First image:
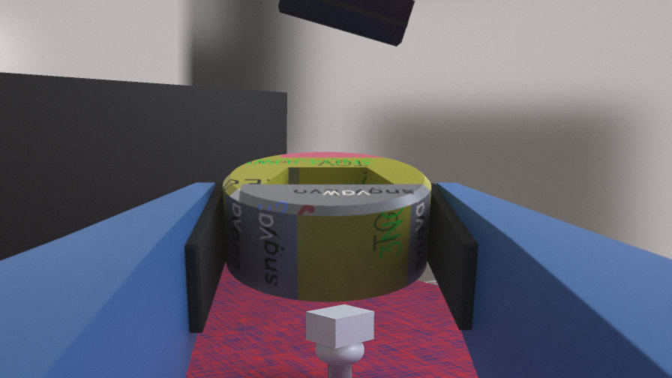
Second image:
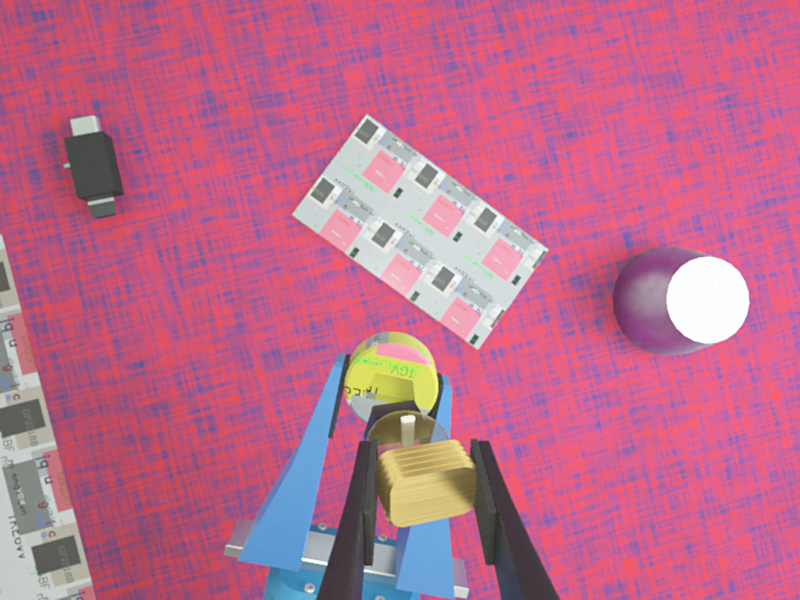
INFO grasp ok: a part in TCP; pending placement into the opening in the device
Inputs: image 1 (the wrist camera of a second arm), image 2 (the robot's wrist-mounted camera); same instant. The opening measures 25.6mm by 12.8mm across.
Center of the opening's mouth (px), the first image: (328, 175)
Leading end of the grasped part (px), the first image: (331, 26)
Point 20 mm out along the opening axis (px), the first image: (329, 76)
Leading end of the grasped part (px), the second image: (393, 415)
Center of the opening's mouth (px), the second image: (391, 389)
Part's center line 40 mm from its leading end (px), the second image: (425, 479)
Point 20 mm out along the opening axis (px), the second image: (390, 409)
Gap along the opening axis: 29.5 mm
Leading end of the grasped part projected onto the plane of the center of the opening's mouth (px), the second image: (393, 385)
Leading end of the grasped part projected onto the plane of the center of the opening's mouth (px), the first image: (330, 172)

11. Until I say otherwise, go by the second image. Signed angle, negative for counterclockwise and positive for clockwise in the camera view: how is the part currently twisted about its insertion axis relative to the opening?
-13°

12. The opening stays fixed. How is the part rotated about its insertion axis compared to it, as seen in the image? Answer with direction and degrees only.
counterclockwise 13 degrees

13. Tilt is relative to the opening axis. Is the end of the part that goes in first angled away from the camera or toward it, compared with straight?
toward

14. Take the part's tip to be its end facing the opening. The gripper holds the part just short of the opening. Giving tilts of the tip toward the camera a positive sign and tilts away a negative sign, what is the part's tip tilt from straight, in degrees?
+4°

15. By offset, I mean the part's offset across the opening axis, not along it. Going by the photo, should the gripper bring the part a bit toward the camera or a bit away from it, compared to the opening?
A bit away from the camera, 2.1 mm.

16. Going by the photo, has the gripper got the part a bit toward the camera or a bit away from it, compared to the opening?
A bit toward the camera, 2.1 mm.
